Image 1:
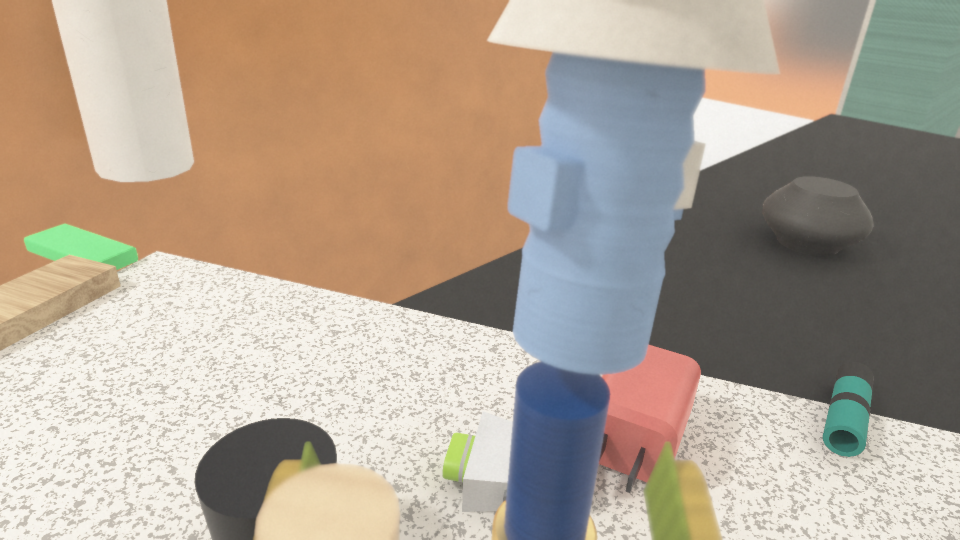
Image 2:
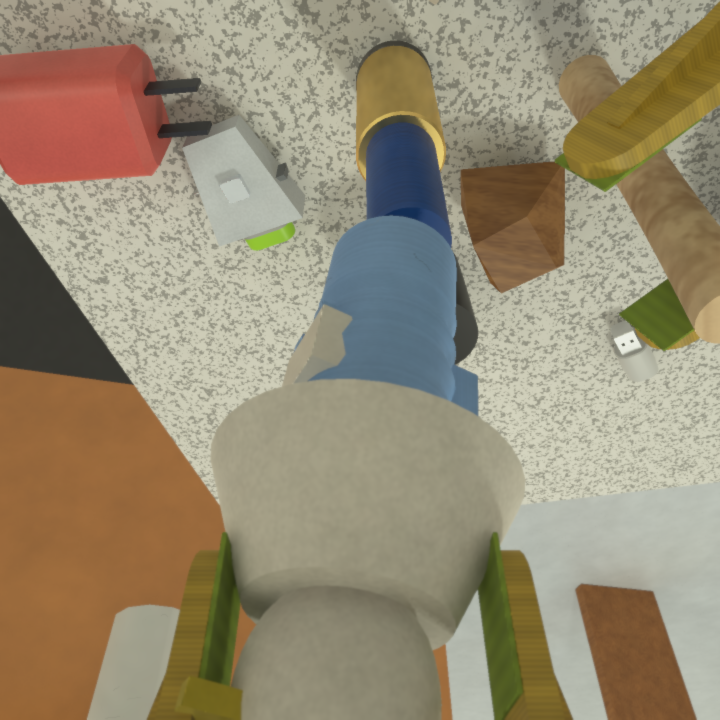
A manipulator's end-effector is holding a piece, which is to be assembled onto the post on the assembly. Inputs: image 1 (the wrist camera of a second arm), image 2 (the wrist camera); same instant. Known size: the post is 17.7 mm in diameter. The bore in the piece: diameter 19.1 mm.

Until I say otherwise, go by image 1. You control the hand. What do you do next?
Swing the piece's back end 7 deg towards the camera, pivoting on its leading end. Move the piece 1.8 mm left and 3.3 mm towards the camera. Then push it straight on.
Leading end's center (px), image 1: x=578, y=340
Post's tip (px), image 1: x=562, y=387
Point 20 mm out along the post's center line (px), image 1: x=574, y=295
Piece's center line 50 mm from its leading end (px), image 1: x=628, y=56
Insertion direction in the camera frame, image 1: [-0.05, 0.88, 0.47]
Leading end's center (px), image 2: x=393, y=268
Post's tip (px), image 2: x=409, y=244
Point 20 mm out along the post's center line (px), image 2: x=415, y=307
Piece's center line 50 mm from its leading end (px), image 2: x=364, y=484
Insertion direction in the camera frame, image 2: [0.00, -0.71, 0.70]
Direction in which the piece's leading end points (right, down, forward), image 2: [0.12, -0.71, 0.69]
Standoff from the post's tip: 9.0 mm
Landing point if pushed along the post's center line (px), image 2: x=391, y=242
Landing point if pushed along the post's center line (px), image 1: x=573, y=378
